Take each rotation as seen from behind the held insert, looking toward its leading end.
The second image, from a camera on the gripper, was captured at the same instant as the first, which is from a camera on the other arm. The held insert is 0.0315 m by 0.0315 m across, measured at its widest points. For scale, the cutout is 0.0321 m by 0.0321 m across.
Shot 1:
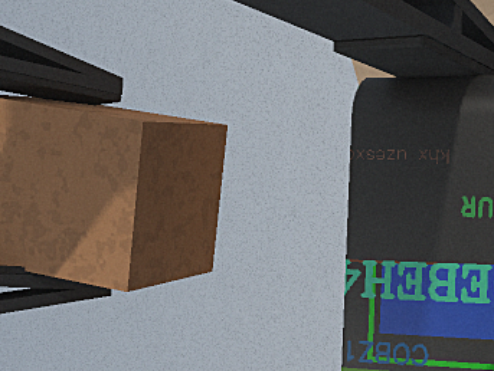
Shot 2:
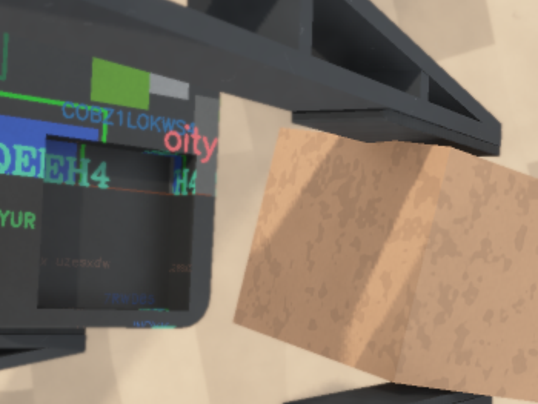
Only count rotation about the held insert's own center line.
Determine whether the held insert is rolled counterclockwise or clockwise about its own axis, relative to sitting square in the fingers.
Clockwise
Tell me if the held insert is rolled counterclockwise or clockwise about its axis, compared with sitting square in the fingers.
Clockwise
